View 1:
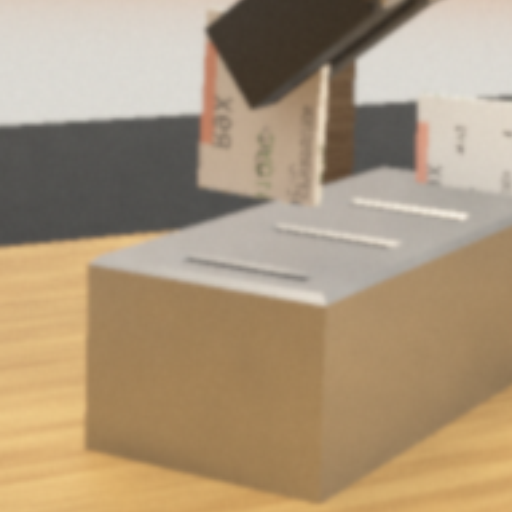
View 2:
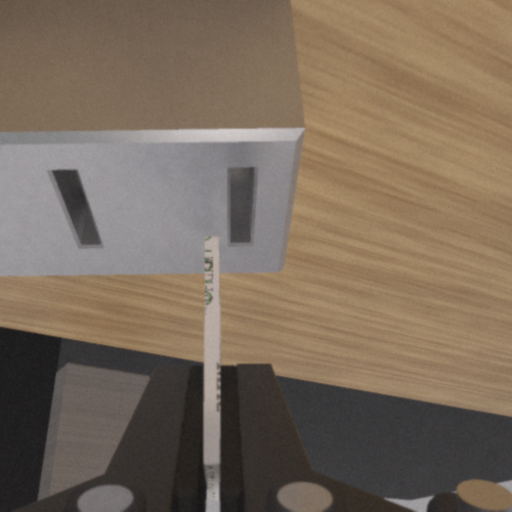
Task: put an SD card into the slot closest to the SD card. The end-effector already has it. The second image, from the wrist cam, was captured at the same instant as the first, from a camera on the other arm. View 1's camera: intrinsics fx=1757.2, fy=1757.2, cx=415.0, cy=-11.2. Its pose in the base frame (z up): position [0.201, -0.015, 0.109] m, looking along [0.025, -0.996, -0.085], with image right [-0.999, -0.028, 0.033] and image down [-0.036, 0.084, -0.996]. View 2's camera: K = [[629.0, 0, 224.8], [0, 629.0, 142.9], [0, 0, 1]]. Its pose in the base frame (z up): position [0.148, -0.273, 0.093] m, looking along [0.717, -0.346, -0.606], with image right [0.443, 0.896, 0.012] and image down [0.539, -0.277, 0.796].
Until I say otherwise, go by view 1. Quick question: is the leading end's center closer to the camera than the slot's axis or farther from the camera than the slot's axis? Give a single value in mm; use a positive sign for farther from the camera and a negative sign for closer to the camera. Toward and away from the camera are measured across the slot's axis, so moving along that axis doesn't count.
4.7
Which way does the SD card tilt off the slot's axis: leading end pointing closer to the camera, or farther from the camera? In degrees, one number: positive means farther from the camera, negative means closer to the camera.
1
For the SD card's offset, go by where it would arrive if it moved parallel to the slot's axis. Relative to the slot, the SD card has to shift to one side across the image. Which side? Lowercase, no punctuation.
left
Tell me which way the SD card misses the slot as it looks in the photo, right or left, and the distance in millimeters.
Right, 1.9 millimeters
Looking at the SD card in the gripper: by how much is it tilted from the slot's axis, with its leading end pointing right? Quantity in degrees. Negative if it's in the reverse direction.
-1
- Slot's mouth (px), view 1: [245, 266]
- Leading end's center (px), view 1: [258, 195]
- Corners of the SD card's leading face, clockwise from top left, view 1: [198, 186], [204, 184], [320, 205], [314, 207]
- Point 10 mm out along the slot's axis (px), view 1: [246, 209]
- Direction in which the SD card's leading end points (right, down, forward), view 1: [-0.06, 0.99, 0.10]
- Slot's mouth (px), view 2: [241, 210]
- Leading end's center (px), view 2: [213, 272]
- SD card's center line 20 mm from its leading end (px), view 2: [213, 394]
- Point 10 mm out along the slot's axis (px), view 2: [243, 261]
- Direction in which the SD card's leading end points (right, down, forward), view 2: [-0.01, -0.78, 0.63]
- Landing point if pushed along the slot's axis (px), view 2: [213, 213]
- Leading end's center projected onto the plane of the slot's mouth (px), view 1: [256, 260]
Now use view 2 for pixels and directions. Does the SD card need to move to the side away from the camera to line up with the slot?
No
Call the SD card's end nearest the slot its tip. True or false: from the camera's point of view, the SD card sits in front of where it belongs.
False
